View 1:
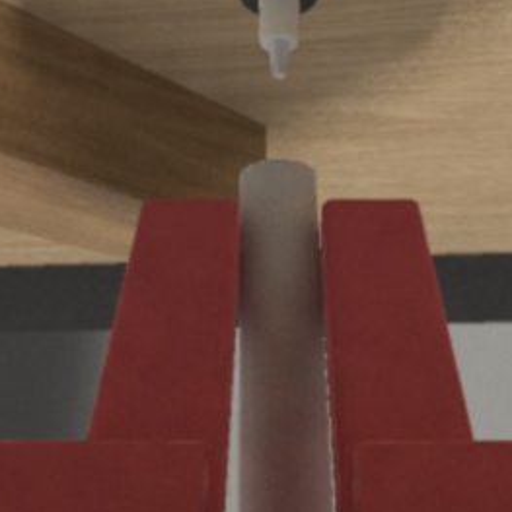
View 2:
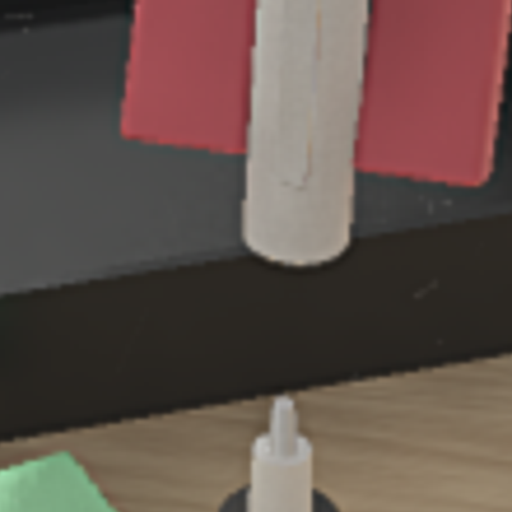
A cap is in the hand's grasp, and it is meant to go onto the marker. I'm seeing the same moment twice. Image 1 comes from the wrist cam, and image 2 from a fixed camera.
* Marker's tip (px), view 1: [278, 75]
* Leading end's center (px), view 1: [277, 173]
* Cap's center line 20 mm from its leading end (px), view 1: [281, 310]
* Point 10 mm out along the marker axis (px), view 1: [278, 129]
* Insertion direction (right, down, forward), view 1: [0.00, -0.86, 0.51]
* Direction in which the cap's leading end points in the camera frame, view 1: [-0.02, -0.85, 0.53]
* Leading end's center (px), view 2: [296, 236]
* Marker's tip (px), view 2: [283, 403]
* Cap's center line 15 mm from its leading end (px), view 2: [304, 116]
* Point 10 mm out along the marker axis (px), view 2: [286, 329]
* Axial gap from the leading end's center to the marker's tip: 19 mm
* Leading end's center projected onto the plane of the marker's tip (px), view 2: [290, 381]
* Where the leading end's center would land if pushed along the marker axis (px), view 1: [278, 62]

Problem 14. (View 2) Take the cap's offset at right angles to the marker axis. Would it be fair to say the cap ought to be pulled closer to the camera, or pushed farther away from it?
pulled

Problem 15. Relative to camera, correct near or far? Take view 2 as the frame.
Near

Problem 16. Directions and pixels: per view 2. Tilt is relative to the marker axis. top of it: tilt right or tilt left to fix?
left
